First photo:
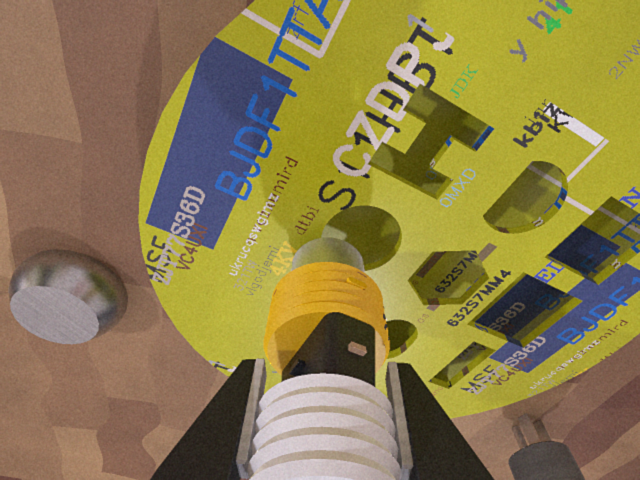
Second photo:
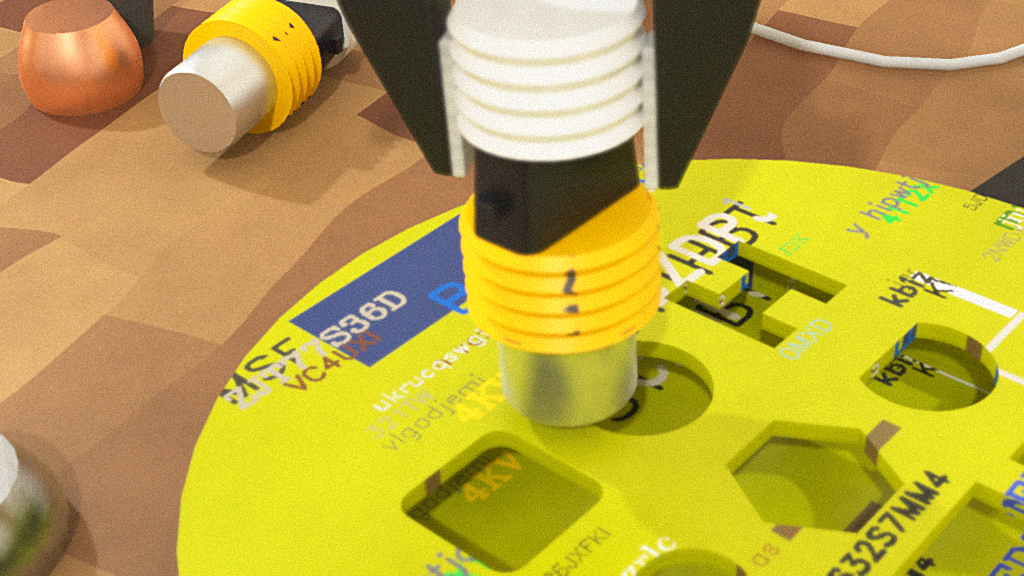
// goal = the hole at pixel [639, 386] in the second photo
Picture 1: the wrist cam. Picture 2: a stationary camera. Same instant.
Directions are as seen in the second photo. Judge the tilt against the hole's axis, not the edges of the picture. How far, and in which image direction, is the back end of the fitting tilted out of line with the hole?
2° to the left
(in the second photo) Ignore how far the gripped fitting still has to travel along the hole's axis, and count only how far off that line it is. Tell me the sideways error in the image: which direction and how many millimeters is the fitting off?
Left, 12.0 mm
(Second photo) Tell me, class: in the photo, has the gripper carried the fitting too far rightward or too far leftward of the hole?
It has carried it too far leftward.
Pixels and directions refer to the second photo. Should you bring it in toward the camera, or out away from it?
Out away from it
